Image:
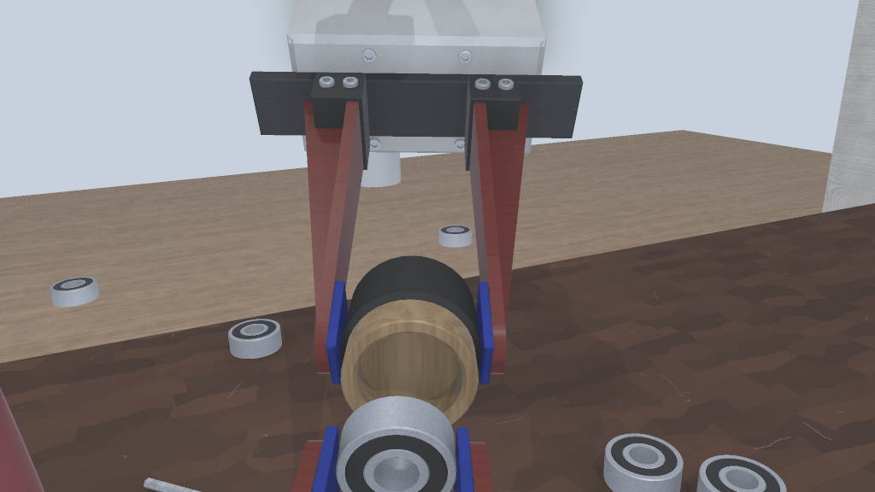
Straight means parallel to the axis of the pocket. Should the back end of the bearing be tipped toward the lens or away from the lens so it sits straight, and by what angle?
Toward the lens, 3.6°

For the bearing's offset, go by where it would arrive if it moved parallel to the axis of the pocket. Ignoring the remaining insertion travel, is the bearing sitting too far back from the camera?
Yes.

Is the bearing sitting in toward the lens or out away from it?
out

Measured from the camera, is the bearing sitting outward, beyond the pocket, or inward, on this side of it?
Outward

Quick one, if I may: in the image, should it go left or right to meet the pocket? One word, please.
right
